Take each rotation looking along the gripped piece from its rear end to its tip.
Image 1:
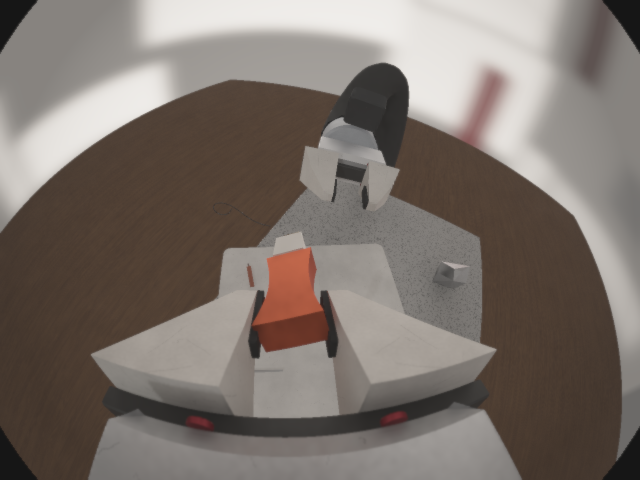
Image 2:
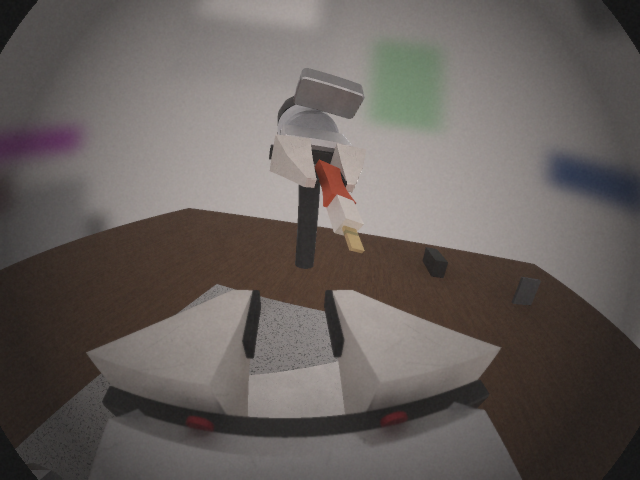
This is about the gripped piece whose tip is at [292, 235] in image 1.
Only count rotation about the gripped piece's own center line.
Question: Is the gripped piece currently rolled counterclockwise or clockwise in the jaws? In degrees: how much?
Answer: 15.9° counterclockwise
